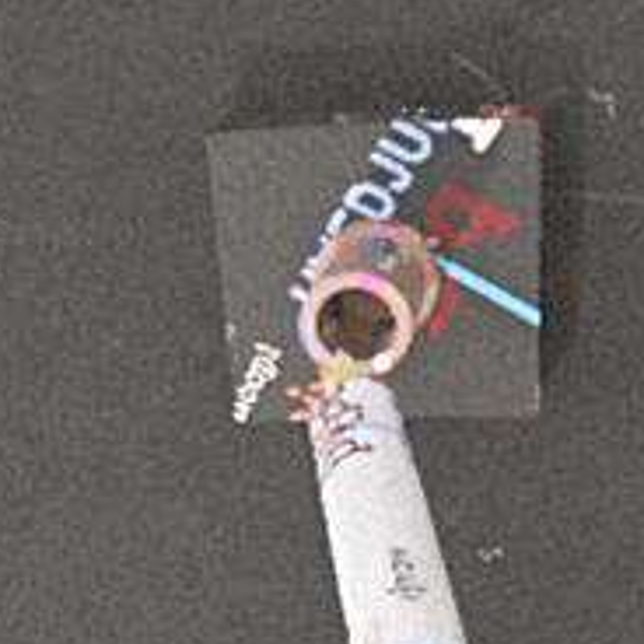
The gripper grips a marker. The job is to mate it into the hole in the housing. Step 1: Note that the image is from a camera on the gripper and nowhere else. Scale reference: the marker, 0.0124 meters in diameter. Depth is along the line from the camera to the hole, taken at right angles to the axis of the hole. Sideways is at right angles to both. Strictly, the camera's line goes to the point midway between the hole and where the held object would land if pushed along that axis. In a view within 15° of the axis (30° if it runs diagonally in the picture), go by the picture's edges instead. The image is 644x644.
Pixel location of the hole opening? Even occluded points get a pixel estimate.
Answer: (355, 325)
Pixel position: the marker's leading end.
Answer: (340, 353)
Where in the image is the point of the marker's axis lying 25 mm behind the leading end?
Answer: (360, 442)
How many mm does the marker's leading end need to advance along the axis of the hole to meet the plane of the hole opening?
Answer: 10.4 mm
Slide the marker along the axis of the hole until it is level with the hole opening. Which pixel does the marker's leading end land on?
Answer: (350, 330)
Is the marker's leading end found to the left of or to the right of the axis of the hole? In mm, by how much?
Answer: 0.4 mm left
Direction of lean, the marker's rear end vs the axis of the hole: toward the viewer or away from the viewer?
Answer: Away
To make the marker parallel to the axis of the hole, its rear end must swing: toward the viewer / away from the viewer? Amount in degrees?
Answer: 2 deg toward
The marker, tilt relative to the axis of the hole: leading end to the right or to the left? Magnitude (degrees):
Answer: 17 deg left
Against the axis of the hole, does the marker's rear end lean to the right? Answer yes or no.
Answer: Yes
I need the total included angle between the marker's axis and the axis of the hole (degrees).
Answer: 17
